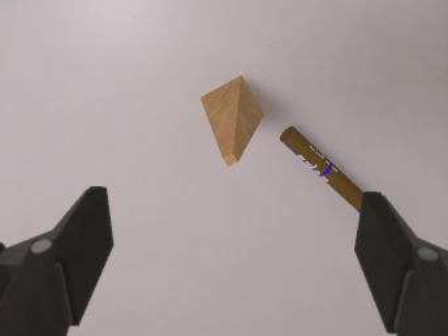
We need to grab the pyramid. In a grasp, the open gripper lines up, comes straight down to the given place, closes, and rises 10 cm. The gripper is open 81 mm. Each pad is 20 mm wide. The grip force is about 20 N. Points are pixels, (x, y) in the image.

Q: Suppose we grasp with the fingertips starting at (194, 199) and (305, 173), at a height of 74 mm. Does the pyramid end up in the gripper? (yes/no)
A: no
